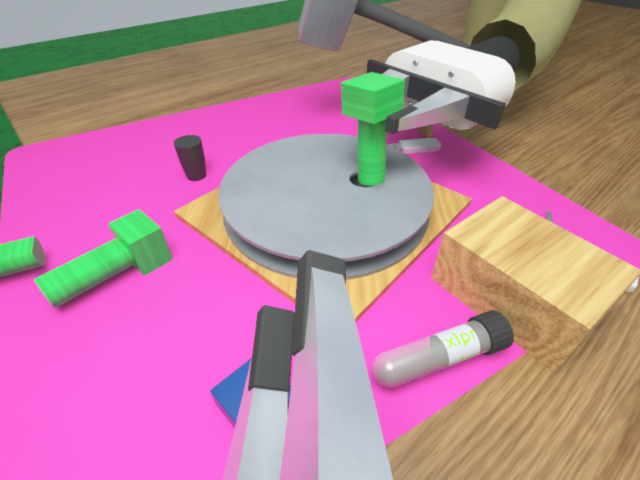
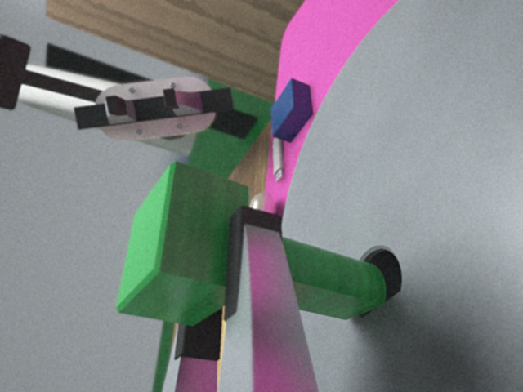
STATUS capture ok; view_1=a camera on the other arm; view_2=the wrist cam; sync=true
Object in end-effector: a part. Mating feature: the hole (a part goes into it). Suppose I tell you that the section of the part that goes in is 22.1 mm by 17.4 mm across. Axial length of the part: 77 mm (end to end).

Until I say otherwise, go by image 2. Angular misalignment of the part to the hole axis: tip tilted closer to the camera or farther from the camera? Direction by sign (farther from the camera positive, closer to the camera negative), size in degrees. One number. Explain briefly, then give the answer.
If it were straight, the part would be seen about 54° from end-on
It's seen about 48° from end-on
Its back end leans 54 - 48 = 6° closer to the camera, so its tip points farther from the camera
Final answer: 6
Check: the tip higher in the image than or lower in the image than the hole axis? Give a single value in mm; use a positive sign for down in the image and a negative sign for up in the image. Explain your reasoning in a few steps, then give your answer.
Tip at (361, 294), hole at (374, 283)
Gap along the axis ≈ 1.3 mm
Pushed straight in, it lands at (364, 295)
Its miss has a component of 14.0 px down in the image
Scale that way ≈ 2.99 px/mm
Offset = 14.0 / 2.99 = 4.7 mm
Final answer: 4.7
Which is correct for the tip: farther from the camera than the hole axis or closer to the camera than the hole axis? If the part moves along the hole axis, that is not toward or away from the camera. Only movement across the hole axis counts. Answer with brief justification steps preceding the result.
Image 2: tip at (361, 294), hole at (374, 283)
Image 1: tip at (371, 178), hole at (364, 178)
Let g be the gap along the axis, d the offset away from image 2's camera, and s the offset downward in image 2
s ≈ 4.7 mm
In image 2 it looks 3.6 mm out along the axis: 0.79 g + 0.61 d - 0.01 s = 3.6
In image 1 it looks -0.1 mm out along the axis: 0.84 g - 0.51 d + 0.2 s = -0.1
Solving: g = 1.3 mm, d = 4.2 mm
Final answer: Farther
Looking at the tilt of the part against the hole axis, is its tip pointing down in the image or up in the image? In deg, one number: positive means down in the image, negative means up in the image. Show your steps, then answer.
Tip at (361, 294)
50 mm back along its center line: (232, 260)
If it were straight, that would be at (225, 265)
The difference has a component of 6.6 px up in the image
At about 3.45 px/mm, that's 6.6 / 3.45 = 1.9 mm
Its back end leans asin(1.9 / 50) = 2° that way, so its tip points down in the image
Final answer: 2
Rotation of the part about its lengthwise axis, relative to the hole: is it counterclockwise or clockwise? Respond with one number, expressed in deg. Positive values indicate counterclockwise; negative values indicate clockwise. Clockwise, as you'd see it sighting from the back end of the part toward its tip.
-6
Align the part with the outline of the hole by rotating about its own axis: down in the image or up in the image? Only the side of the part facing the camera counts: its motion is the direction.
Up
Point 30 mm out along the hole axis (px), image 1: (366, 145)
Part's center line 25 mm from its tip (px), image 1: (371, 150)
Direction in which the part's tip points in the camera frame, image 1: [0.06, 0.79, 0.61]
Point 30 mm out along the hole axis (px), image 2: (296, 265)
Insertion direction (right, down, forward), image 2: [0.90, 0.26, 0.35]
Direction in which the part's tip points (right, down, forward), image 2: [0.85, 0.30, 0.43]
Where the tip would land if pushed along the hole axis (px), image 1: (371, 180)
